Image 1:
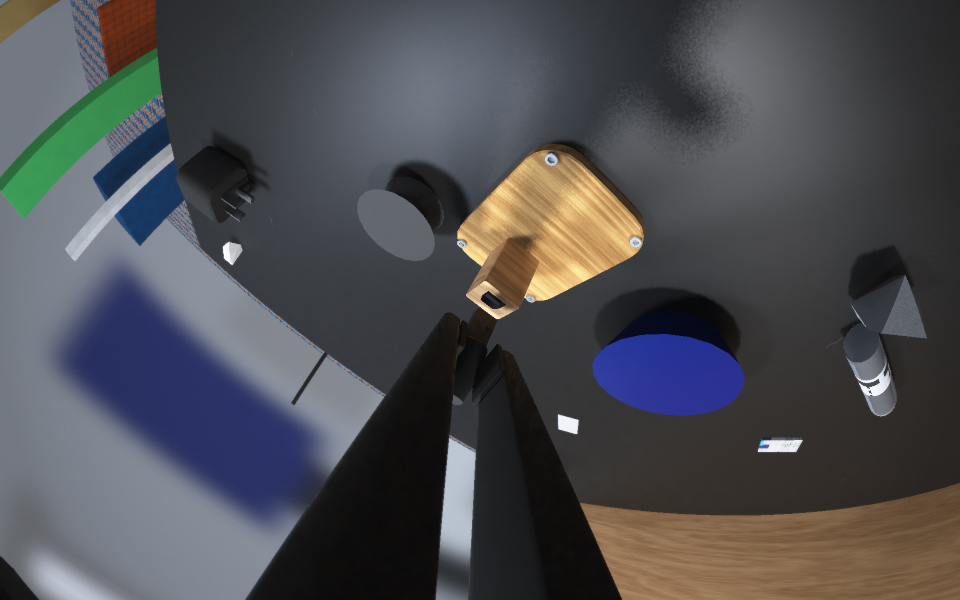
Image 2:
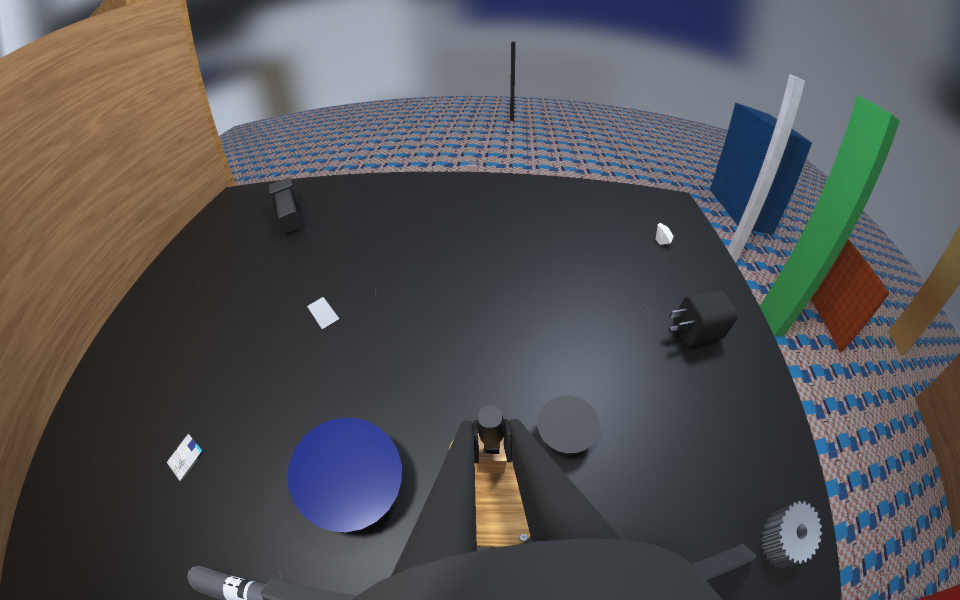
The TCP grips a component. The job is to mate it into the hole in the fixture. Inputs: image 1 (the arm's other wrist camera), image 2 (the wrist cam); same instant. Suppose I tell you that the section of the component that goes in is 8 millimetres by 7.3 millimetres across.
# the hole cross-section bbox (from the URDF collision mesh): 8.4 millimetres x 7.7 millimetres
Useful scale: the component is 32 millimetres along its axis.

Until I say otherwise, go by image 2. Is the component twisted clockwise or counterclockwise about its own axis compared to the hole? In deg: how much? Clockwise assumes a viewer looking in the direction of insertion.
5 deg counterclockwise
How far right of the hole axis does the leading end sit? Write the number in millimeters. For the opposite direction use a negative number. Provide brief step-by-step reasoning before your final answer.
Leading end at (491, 442), hole at (491, 447)
Gap along the axis ≈ 7.4 mm
Pushed straight in, it lands at (491, 447)
Its miss has a component of 0.0 px left
Scale that way ≈ 1.89 px/mm
Offset = 0.0 / 1.89 = 0.0 mm
So: 0.0
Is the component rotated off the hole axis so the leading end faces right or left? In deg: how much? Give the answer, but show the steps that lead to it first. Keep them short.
Leading end at (491, 442)
30 mm back along its center line: (490, 418)
If it were straight, that would be at (492, 417)
The difference has a component of 2.6 px left
At about 2.28 px/mm, that's 2.6 / 2.28 = 1.1 mm
Its tail end leans asin(1.1 / 30) = 2° that way, so its leading end points right
So: 2 deg right
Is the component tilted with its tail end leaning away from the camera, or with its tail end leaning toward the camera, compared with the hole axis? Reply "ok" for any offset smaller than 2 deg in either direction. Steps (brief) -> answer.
If it were straight, the component would be seen about 21° from end-on
It's seen about 21° from end-on
Its tail end leans 21 - 21 = 0°
So: ok
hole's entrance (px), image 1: (491, 301)
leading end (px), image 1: (483, 316)
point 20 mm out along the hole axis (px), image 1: (469, 345)
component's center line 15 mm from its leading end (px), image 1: (467, 352)
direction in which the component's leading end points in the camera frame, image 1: [0.36, -0.76, 0.54]
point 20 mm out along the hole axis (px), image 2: (492, 432)
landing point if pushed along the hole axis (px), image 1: (491, 301)
